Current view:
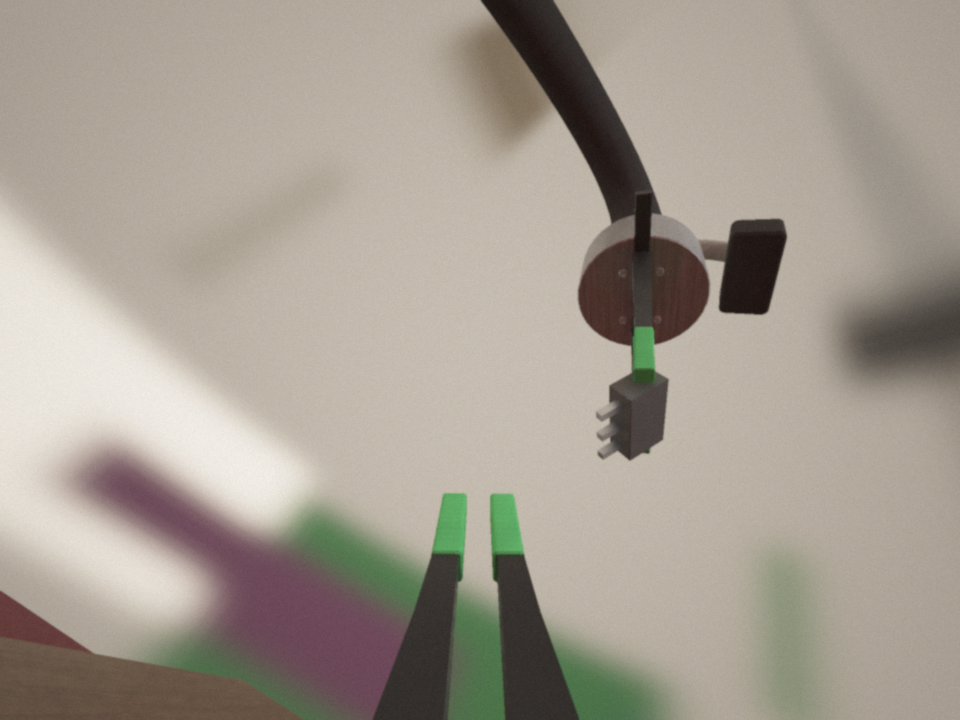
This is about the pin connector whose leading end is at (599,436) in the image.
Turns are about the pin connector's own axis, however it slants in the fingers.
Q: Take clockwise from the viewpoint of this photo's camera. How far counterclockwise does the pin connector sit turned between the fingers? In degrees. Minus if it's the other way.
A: 0.0
